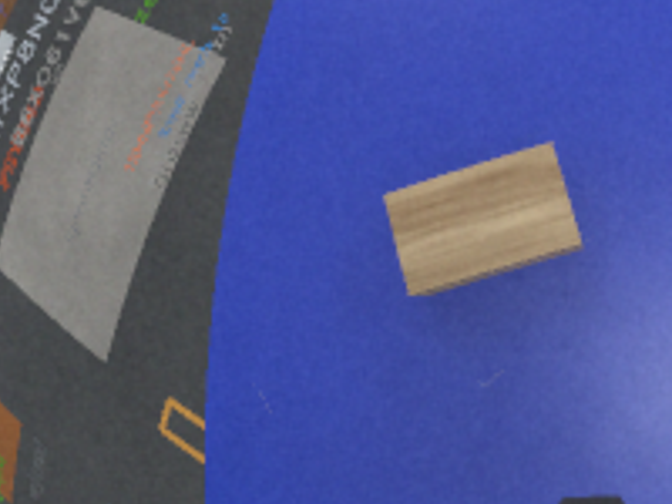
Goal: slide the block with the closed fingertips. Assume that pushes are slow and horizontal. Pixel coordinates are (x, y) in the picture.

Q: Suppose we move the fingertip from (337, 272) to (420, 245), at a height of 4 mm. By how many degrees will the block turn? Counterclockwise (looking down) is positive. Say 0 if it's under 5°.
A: 0

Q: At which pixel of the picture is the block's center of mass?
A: (485, 222)
